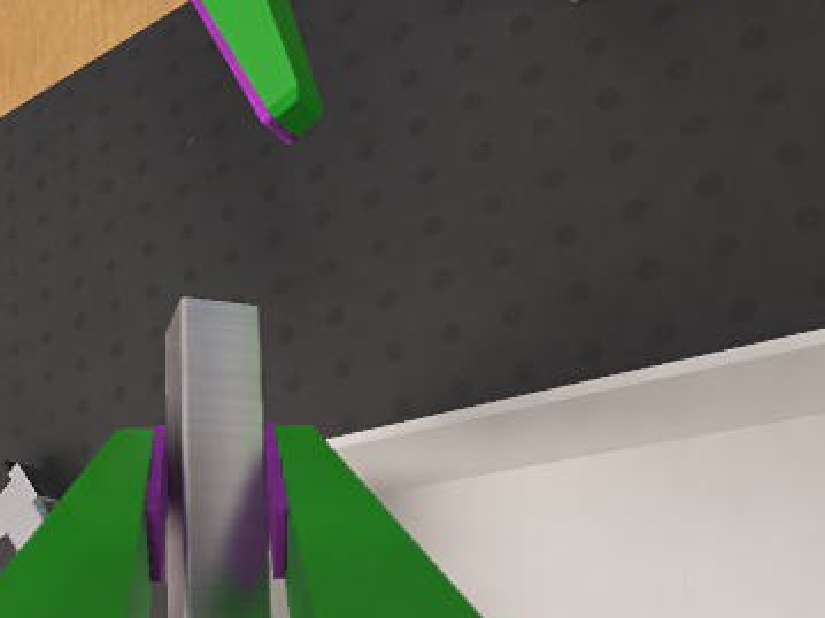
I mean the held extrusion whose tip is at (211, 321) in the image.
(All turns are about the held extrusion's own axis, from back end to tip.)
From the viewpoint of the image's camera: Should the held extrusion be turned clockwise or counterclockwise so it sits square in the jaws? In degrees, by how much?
Counterclockwise, 15°
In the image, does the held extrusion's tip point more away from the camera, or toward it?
Away
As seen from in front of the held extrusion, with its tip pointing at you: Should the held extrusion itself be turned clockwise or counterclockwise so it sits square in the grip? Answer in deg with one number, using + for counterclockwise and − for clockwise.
-15
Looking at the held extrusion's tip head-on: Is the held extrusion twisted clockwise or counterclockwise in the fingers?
Counterclockwise
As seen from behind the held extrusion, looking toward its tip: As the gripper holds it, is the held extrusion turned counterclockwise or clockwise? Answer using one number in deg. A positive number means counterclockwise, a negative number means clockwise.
-15
